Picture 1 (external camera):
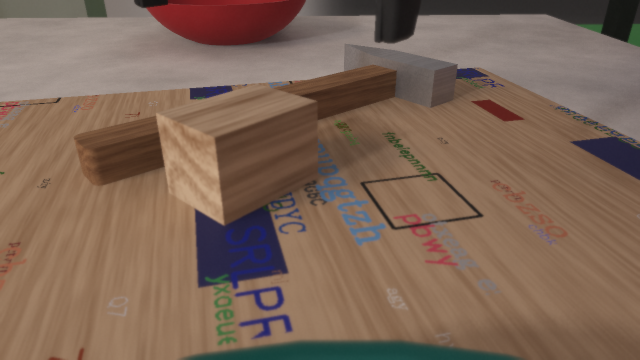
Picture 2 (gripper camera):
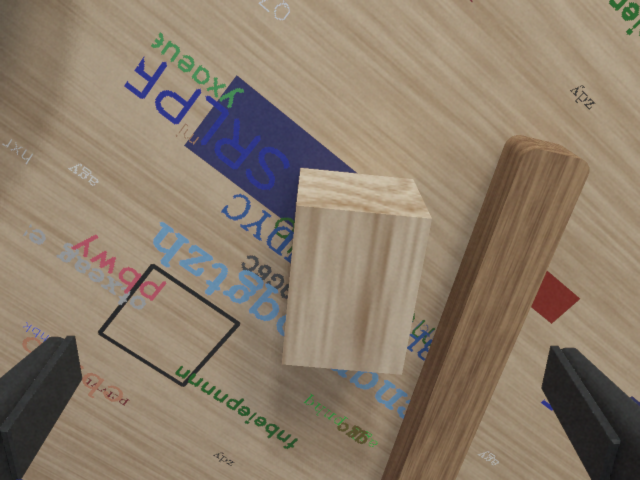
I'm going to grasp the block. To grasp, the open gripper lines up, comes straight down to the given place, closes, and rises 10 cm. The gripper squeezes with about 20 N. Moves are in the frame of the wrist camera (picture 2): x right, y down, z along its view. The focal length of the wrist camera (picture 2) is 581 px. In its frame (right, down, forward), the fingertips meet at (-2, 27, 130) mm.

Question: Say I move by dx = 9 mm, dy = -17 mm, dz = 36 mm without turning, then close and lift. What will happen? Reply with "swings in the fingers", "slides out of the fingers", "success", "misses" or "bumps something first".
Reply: success

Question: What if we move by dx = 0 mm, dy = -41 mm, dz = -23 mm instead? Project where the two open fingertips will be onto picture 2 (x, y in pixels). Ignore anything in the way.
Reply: (28, 158) and (592, 171)

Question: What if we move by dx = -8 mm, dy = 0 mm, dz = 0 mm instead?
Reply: (44, 356) and (509, 366)

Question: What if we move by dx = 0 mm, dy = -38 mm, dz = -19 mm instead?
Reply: (37, 176) and (584, 188)

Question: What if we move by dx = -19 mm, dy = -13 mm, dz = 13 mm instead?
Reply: (23, 293) and (446, 302)
